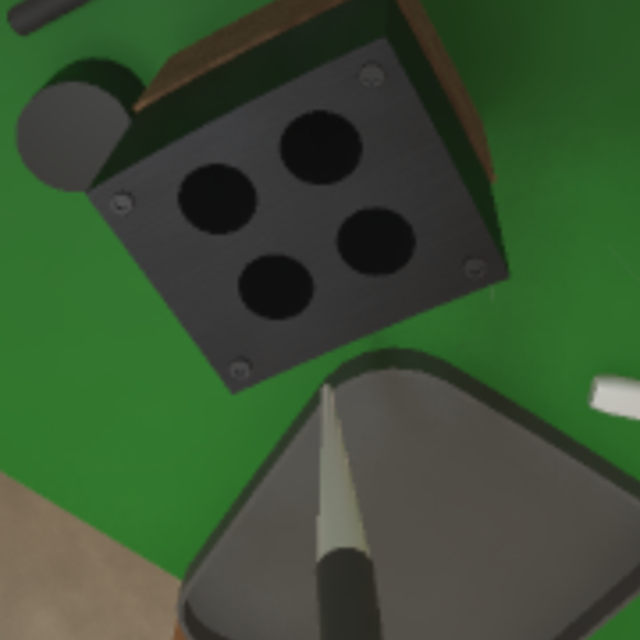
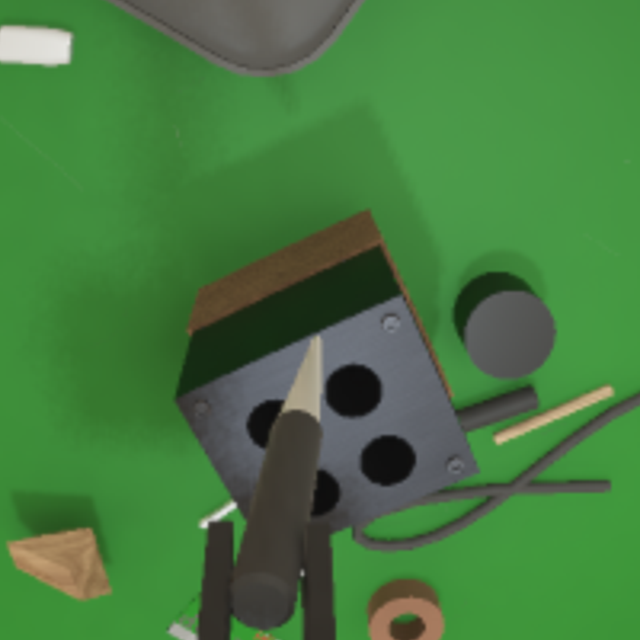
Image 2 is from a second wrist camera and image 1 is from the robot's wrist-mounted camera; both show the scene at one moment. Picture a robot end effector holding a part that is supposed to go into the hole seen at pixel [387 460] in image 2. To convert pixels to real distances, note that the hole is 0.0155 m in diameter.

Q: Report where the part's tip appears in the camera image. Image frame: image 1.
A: (326, 388)
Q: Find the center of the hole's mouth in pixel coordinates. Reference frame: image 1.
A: (217, 199)
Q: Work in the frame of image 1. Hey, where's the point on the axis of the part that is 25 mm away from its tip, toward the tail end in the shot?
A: (334, 461)
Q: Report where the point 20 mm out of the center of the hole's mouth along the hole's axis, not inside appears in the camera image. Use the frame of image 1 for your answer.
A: (202, 242)
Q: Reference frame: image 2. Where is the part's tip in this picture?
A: (317, 338)
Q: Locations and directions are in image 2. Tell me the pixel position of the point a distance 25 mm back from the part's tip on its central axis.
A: (309, 376)
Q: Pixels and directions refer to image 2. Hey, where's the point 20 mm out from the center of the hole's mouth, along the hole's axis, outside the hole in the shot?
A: (395, 496)
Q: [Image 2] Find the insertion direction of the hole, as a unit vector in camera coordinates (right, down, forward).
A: [0.03, -0.50, 0.87]
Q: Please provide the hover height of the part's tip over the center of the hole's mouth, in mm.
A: 10.4
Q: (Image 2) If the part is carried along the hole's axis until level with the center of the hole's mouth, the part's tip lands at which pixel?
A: (315, 325)
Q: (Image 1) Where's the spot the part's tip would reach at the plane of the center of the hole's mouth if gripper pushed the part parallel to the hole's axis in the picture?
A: (329, 361)
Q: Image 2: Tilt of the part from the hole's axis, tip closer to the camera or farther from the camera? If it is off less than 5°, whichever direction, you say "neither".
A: neither
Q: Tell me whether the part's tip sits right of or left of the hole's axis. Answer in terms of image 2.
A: Left
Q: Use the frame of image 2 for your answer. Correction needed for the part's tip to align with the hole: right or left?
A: Right
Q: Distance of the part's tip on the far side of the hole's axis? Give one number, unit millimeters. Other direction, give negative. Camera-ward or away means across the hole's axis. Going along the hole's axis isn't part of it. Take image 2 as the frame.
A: -41.5
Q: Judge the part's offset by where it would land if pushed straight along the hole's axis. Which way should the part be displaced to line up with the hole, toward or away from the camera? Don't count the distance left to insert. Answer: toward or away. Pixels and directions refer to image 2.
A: away
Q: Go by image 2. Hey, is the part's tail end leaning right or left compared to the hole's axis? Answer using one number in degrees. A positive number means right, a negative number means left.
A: -6
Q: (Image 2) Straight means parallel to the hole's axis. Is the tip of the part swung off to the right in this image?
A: Yes.
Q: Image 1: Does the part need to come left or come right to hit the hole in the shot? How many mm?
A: Left, 28.5 mm
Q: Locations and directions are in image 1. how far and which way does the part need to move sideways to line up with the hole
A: 28.5 mm left
